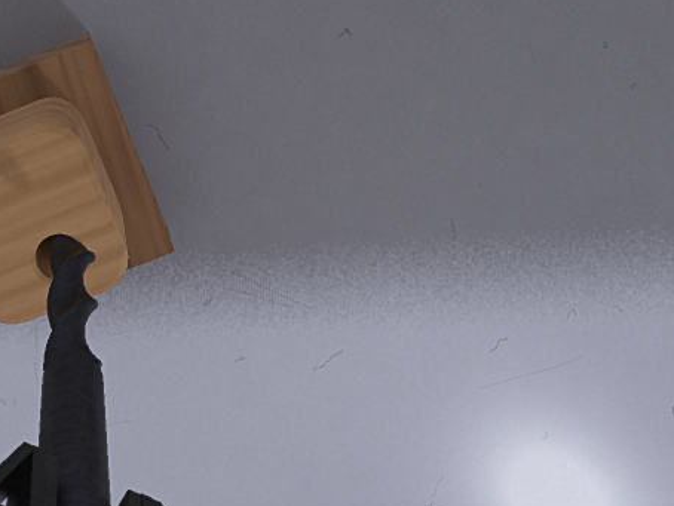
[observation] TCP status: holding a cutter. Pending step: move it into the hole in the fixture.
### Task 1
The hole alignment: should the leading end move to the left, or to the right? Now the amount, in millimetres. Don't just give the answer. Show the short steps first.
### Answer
Leading end at [72, 249], hole at [59, 258]
Gap along the axis ≈ 14.2 mm
Pushed straight in, it lands at [73, 231]
Its miss has a component of 12.4 px to the right
Scale that way ≈ 3.91 px/mm
Offset = 12.4 / 3.91 = 3.2 mm
Final answer: Left, 3.2 mm
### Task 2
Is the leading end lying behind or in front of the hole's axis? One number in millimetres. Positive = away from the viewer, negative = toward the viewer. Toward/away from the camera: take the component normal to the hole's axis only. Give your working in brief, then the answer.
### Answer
Leading end at [72, 249], hole at [59, 258]
Gap along the axis ≈ 14.2 mm
Pushed straight in, it lands at [73, 231]
Its miss has a component of 27.4 px toward the viewer
Scale that way ≈ 3.72 px/mm
Offset = 27.4 / 3.72 = 7.4 mm
Final answer: -7.4
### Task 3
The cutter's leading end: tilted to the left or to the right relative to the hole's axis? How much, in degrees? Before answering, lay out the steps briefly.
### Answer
Leading end at [72, 249]
50 mm back along its center line: [72, 340]
If it were straight, that would be at [71, 330]
The difference has a component of 2.3 px to the right
At about 5.14 px/mm, that's 2.3 / 5.14 = 0.4 mm
Its rear end leans asin(0.4 / 50) = 0° that way
Final answer: 0 degrees
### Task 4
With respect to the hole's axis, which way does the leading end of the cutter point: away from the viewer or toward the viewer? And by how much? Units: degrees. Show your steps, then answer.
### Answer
If it were straight, the cutter would be seen about 18° from end-on
It's seen about 21° from end-on
Its rear end leans 21 - 18 = 3° away from the viewer, so its leading end points toward the viewer
Final answer: Toward, 3 degrees
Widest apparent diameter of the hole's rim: 49 px
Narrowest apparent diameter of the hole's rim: 46 px
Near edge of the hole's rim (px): [60, 235]
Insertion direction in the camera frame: [0.00, -0.30, 0.96]
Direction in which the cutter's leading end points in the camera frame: [-0.01, -0.34, 0.94]
